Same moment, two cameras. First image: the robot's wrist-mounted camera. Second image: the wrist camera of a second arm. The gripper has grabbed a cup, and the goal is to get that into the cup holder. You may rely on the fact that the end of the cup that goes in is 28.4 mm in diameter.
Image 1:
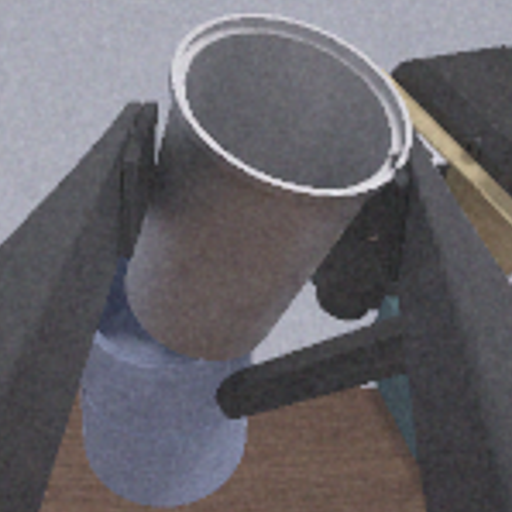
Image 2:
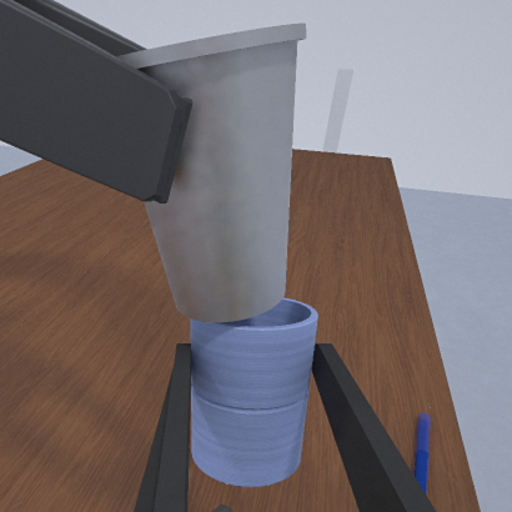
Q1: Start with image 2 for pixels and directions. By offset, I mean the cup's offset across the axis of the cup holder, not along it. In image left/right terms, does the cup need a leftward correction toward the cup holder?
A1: No
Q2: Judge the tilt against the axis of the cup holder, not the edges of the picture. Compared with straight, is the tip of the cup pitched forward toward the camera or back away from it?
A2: The tip is pitched back away from the camera.
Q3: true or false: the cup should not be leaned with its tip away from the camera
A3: true
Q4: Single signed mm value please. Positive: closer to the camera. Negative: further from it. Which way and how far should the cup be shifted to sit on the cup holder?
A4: -4.2
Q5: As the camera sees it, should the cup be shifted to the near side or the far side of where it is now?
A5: the far side
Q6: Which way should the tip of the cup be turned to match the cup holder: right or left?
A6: Left
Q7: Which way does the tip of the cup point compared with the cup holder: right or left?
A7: Right
